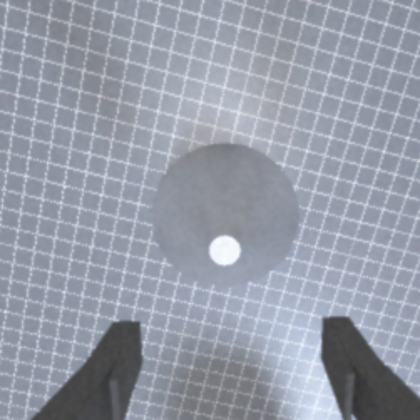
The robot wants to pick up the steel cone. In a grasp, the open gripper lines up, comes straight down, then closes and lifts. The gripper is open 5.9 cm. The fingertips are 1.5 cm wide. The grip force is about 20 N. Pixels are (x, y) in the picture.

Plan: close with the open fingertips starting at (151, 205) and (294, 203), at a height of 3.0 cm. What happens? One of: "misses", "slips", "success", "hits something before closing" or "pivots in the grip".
slips
